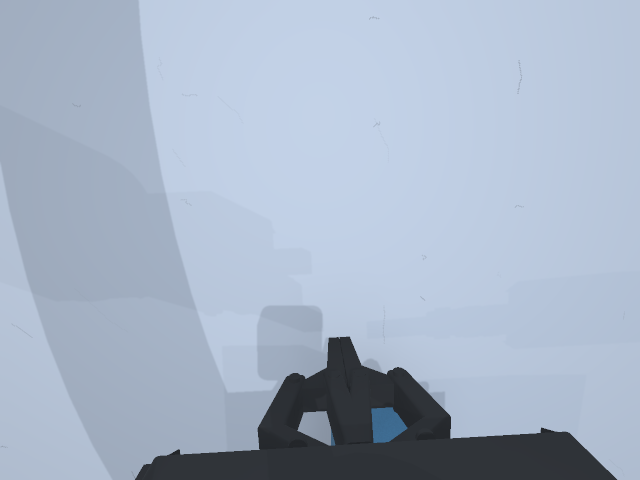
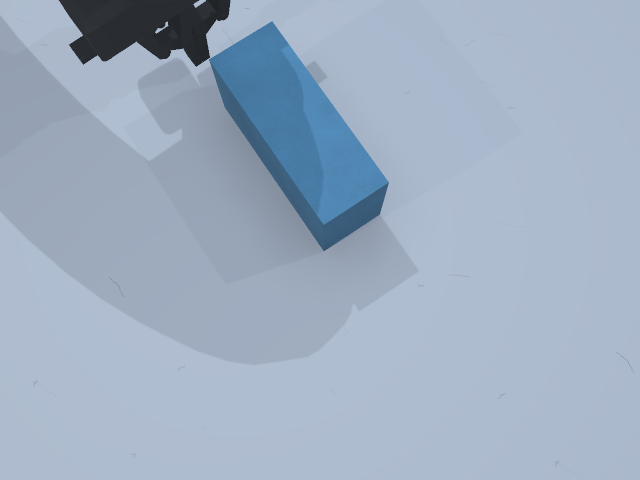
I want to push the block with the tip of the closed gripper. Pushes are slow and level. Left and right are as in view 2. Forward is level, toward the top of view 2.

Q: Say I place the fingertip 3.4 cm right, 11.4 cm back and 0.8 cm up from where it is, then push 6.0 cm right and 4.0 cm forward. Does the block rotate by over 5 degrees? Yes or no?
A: Yes
